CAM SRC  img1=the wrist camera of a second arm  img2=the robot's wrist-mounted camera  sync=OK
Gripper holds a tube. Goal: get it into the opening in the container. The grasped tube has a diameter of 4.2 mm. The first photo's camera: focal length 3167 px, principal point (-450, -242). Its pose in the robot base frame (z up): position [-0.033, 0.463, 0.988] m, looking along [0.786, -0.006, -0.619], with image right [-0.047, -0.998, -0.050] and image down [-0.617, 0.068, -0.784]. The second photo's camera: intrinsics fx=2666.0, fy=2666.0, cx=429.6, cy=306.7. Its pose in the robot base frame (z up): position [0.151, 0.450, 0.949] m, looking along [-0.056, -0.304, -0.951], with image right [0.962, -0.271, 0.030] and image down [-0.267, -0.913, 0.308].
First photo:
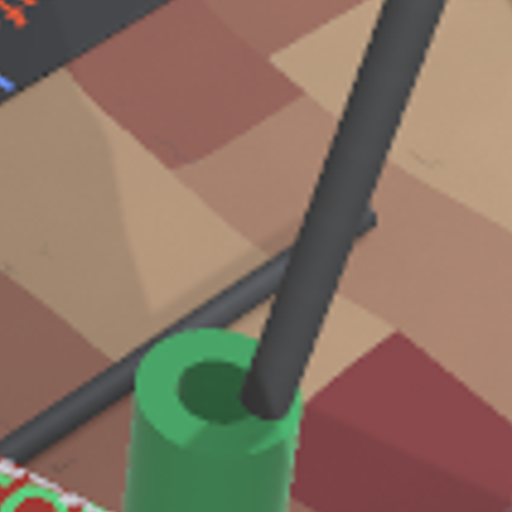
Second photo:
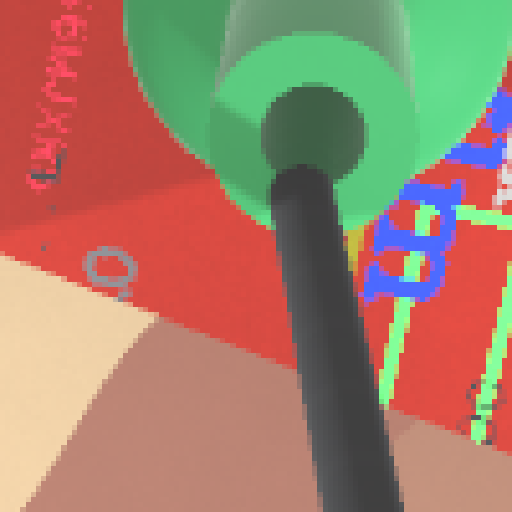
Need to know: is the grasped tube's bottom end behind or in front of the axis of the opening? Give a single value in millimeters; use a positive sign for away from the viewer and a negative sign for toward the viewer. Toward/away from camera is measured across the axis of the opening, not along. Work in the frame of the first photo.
-1
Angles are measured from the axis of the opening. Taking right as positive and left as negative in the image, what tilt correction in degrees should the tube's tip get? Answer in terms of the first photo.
9°
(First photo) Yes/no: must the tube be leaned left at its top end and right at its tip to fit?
yes
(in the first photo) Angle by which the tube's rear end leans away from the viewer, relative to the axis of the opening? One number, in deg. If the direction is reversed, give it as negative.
6
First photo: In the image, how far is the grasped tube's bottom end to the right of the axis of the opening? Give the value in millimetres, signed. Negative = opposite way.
4
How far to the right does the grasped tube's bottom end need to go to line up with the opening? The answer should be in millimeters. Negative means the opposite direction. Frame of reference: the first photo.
-4
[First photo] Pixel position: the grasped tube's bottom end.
(264, 401)
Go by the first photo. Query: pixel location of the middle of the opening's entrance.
(218, 391)
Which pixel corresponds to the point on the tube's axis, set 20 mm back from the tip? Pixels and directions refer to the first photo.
(331, 223)
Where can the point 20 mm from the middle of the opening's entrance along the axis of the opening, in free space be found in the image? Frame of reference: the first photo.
(239, 223)
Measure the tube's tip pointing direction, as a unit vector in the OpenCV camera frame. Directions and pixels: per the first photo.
[-0.13, 0.81, 0.57]
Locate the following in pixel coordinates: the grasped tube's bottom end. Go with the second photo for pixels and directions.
(301, 194)
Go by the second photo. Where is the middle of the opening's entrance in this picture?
(313, 136)
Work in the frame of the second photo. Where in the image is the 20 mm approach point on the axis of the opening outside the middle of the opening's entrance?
(309, 222)
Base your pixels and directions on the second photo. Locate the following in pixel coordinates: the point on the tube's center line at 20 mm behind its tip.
(330, 340)
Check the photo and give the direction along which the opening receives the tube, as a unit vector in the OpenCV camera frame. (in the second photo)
[-0.03, -0.31, 0.95]
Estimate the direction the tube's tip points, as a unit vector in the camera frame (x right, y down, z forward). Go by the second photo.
[-0.12, -0.46, 0.88]
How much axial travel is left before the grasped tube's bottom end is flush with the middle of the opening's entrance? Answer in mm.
1 mm
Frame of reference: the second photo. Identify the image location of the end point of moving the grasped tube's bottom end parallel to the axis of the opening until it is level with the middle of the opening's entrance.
(301, 192)
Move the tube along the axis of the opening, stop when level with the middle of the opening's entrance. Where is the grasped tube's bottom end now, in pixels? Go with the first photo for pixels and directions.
(264, 405)
